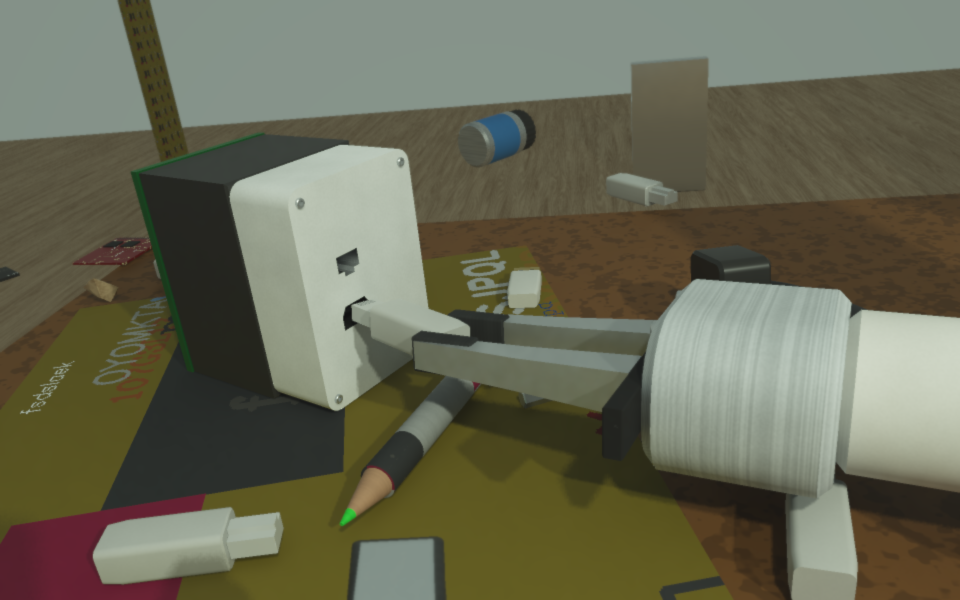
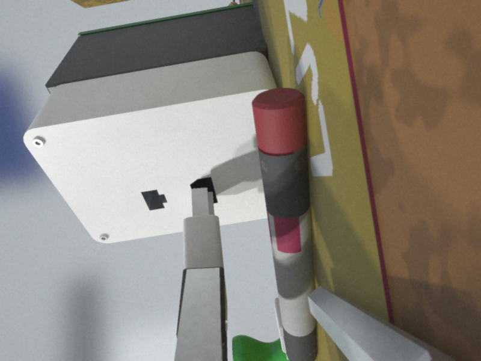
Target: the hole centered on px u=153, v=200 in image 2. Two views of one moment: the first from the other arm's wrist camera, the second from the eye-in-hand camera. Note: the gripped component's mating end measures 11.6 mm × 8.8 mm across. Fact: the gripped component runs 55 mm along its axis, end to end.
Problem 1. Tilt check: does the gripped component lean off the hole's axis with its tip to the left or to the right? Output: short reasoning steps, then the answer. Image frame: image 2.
Tip at (200, 195)
30 mm back along its center line: (204, 260)
If it were straight, that would be at (200, 253)
The difference has a component of 4.8 px to the right
At about 2.67 px/mm, that's 4.8 / 2.67 = 1.8 mm
Its tail end leans asin(1.8 / 30) = 3° that way, so its tip points to the left
=> Left

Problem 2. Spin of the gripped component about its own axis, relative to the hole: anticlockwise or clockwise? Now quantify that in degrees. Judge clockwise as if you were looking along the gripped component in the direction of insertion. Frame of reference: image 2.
Clockwise, 8 degrees

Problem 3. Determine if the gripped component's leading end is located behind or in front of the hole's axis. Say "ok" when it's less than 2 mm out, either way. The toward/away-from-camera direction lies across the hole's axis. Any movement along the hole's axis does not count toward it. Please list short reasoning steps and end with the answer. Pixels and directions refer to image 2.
Image 2: tip at (200, 195), hole at (153, 200)
Image 1: tip at (362, 309), hole at (347, 260)
Let g be the gap along the axis, d the offset away from image 2's camera, and s the offset to the right in image 2
s ≈ 20.1 mm
In image 2 it looks -4.1 mm out along the axis: 0.73 g + 0.69 d - 0.06 s = -4.1
In image 1 it looks 9.6 mm out along the axis: 0.73 g - 0.67 d + 0.13 s = 9.6
Solving: g = 2.9 mm, d = -7.3 mm
=> In front

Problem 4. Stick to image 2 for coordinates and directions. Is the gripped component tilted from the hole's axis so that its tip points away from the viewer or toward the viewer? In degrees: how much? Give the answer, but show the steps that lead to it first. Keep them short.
If it were straight, the gripped component would be seen about 45° from end-on
It's seen about 55° from end-on
Its tail end leans 55 - 45 = 10° away from the viewer, so its tip points toward the viewer
=> Toward, 10 degrees
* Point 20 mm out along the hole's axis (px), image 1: (385, 267)
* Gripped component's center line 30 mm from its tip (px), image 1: (410, 327)
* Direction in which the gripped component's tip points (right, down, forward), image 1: [-0.72, -0.23, 0.66]
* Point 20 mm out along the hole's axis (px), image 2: (148, 236)
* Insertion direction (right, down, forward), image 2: [-0.09, -0.68, 0.73]
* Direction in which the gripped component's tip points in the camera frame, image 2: [-0.12, -0.79, 0.61]
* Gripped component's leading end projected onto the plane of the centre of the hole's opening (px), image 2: (200, 191)
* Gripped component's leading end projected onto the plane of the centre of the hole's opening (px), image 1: (357, 307)

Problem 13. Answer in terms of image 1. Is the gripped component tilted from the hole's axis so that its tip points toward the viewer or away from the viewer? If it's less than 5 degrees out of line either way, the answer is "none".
Away

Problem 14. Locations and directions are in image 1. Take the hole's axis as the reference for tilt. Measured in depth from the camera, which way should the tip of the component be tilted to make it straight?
Toward the camera
